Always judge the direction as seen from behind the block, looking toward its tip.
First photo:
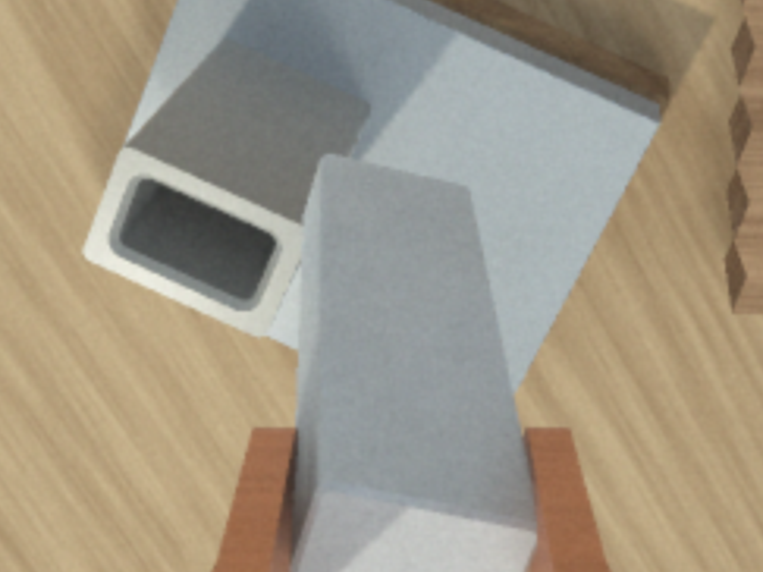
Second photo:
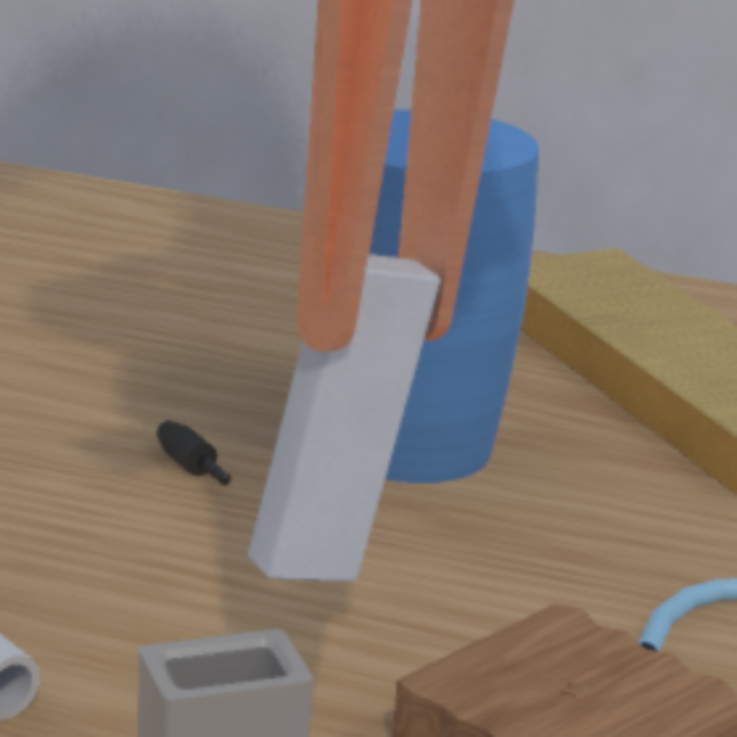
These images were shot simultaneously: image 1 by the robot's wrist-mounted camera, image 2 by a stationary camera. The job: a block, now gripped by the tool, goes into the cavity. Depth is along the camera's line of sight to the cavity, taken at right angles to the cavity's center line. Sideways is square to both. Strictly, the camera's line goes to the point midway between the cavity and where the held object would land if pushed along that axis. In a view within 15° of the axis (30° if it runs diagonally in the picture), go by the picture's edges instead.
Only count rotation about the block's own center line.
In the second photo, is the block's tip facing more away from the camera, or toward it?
Away
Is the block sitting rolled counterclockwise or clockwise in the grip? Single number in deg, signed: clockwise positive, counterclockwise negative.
17
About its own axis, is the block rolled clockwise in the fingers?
Yes
